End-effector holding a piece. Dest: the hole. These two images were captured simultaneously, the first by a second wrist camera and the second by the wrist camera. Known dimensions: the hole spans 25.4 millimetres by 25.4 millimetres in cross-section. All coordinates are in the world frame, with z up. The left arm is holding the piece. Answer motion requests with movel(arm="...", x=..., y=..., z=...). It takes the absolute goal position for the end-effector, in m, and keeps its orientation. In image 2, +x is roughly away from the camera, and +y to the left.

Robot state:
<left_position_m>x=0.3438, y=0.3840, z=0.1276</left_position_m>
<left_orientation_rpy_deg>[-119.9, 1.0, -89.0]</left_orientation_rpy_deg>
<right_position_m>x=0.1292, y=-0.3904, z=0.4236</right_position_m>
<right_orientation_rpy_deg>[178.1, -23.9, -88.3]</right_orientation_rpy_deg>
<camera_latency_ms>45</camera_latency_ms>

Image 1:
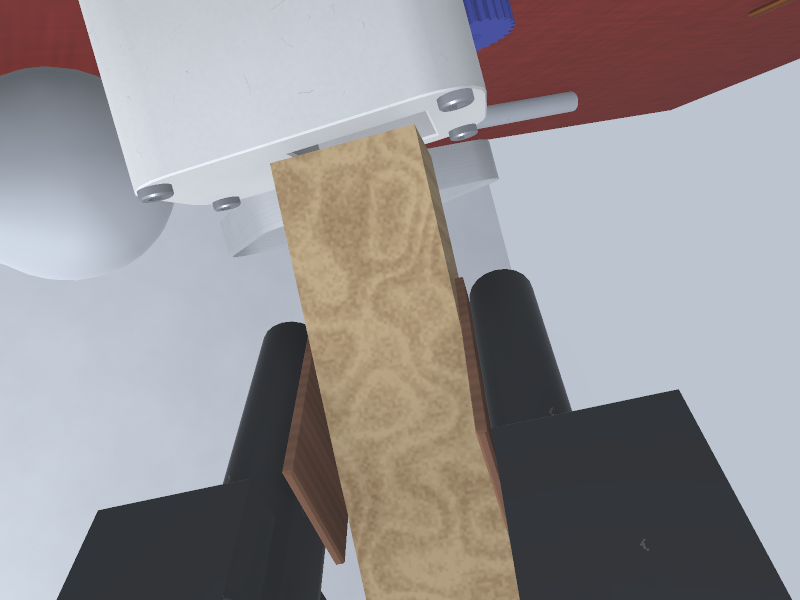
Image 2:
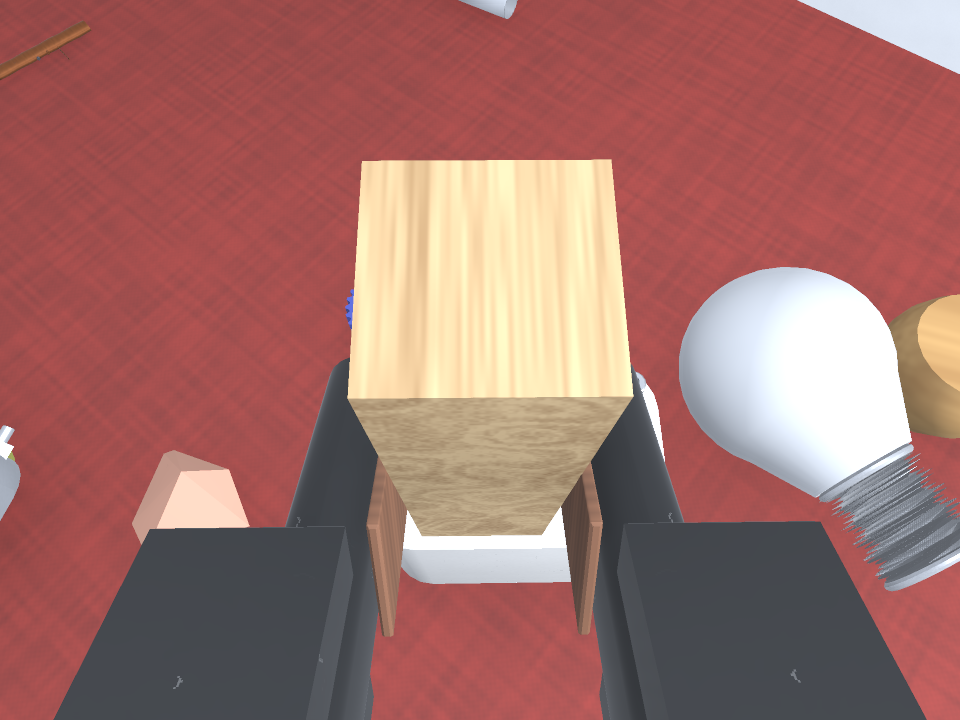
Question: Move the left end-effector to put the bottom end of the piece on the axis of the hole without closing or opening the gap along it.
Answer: movel(arm="left", x=0.3527, y=0.3858, z=0.1276)
